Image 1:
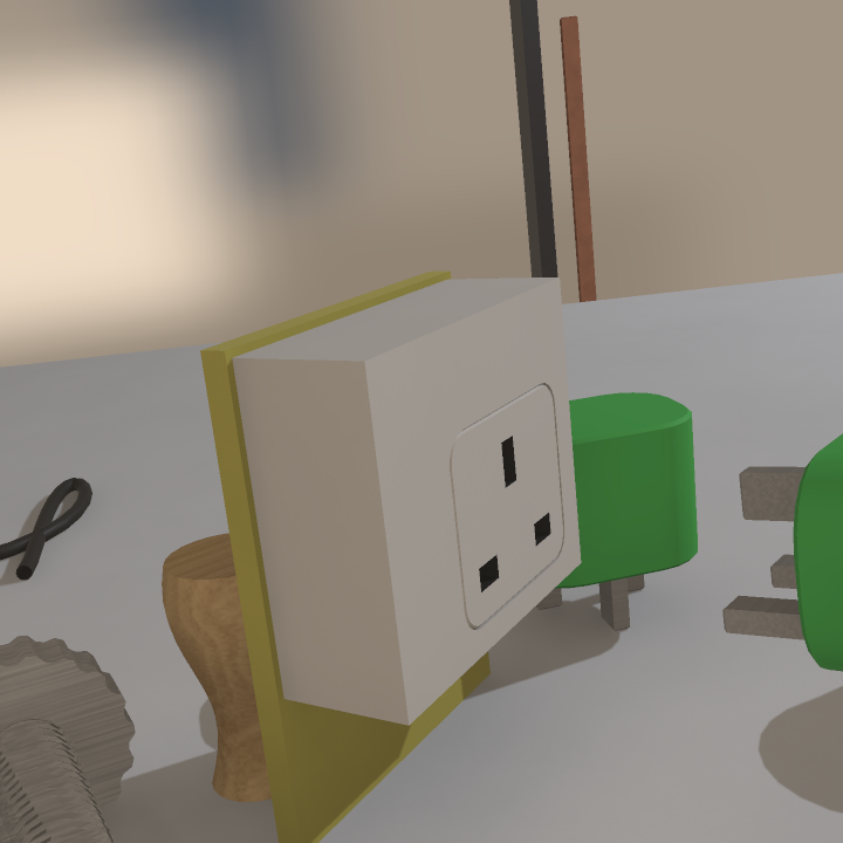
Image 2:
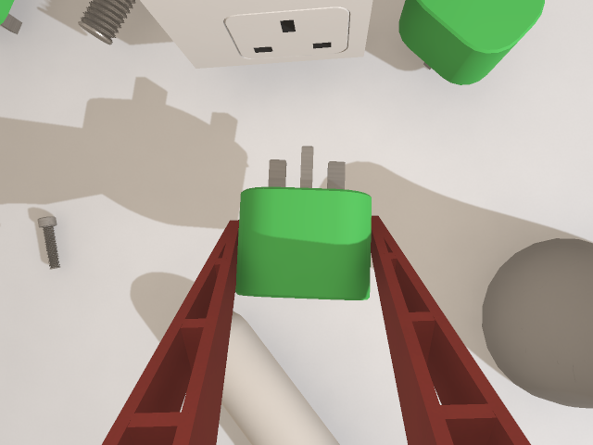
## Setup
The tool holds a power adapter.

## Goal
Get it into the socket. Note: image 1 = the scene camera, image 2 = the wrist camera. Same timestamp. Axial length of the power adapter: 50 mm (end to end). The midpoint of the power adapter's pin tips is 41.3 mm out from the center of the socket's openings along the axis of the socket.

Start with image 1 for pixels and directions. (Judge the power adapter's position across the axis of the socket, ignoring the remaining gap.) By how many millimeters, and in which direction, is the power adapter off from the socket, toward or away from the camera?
5.5 mm away from the camera
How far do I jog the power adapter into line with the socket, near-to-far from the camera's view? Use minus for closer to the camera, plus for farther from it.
-5.5 mm
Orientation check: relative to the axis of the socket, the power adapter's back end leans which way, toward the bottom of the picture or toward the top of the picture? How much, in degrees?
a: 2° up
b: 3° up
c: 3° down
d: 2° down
b
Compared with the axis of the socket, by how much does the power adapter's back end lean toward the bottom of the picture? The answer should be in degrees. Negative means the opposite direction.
-3
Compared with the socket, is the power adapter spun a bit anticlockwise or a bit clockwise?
clockwise
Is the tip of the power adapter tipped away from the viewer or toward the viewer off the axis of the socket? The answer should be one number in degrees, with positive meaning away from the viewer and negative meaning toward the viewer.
6
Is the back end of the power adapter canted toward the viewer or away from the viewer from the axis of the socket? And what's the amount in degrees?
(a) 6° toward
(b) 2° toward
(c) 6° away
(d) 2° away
a
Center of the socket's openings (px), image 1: (512, 501)
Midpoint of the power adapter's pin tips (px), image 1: (748, 536)
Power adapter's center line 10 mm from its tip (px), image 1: (808, 539)
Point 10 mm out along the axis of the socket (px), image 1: (563, 505)
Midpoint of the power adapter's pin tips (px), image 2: (307, 154)
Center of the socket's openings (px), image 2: (290, 36)
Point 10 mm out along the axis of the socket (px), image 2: (291, 64)
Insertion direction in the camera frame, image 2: [-0.04, -1.00, 0.04]
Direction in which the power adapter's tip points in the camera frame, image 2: [0.04, -0.99, 0.12]
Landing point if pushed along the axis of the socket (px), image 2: (302, 40)
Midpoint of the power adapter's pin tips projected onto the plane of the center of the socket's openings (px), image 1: (524, 514)
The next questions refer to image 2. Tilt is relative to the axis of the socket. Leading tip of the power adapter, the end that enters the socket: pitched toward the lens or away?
Away
